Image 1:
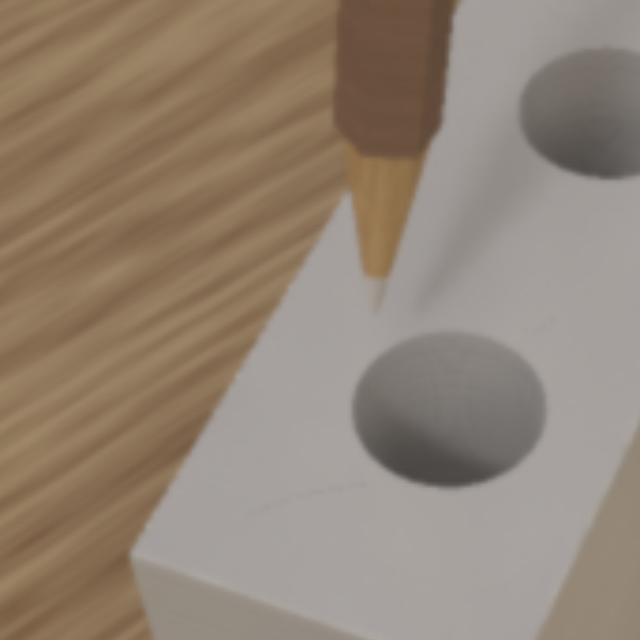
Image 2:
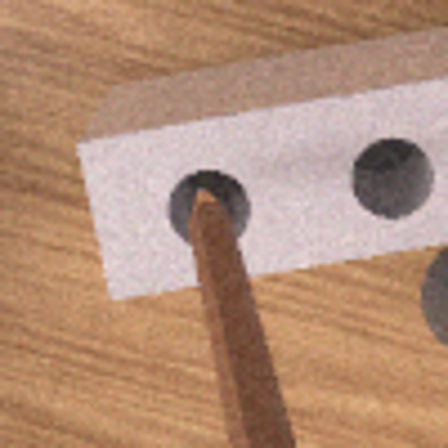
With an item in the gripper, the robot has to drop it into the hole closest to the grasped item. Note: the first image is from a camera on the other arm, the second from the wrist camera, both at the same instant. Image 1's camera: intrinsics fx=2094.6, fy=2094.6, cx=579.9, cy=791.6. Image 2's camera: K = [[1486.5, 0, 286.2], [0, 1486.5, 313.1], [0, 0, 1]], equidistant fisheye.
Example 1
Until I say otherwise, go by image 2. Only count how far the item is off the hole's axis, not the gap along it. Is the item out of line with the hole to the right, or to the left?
left
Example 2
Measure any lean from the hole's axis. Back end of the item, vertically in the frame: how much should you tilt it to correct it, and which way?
3.2°, up
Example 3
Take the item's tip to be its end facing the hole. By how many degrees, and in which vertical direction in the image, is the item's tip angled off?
3.2° up
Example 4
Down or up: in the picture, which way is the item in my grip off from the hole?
up
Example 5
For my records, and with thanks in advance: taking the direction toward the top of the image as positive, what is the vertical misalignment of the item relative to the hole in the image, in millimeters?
+5.8 mm
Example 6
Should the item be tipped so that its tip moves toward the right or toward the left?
Its tip should move toward the right.
